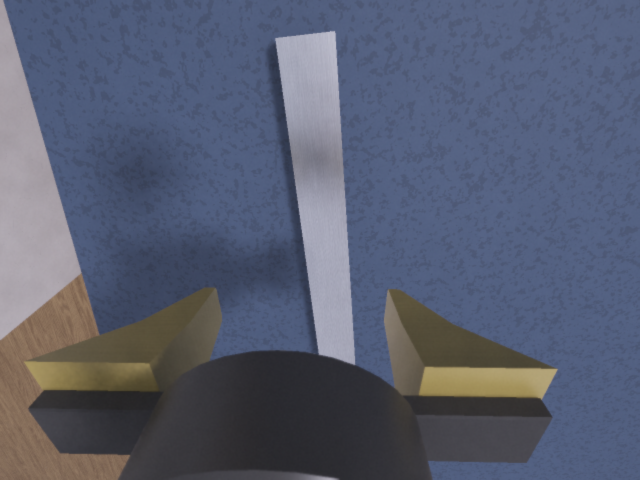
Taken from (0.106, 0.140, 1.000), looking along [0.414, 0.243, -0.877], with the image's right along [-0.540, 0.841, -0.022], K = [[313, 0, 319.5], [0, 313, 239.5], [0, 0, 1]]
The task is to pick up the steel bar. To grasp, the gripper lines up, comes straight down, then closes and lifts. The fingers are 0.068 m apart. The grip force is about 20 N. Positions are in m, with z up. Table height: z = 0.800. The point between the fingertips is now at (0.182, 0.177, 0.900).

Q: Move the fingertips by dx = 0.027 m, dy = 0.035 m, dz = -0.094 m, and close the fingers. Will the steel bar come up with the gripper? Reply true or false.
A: true
